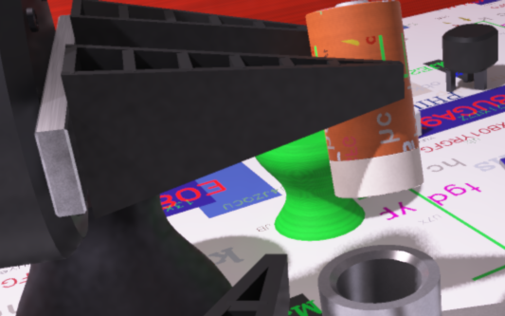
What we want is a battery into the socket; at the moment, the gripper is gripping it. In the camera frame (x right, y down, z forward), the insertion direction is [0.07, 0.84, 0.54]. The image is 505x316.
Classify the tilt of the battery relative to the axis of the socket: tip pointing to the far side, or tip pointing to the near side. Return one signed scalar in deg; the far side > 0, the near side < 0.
-17
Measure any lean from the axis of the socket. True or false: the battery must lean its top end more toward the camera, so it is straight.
True
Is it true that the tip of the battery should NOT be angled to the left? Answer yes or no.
no
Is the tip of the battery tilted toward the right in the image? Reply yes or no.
yes
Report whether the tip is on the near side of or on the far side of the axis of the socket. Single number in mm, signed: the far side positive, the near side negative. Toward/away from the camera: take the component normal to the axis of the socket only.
+3.0
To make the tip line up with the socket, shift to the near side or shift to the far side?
near side
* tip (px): (379, 189)
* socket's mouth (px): (378, 275)
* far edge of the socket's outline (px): (377, 253)
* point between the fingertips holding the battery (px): (384, 63)
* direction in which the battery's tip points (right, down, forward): [0.14, 0.95, 0.26]
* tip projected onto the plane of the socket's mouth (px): (386, 269)
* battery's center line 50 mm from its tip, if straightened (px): (364, 11)
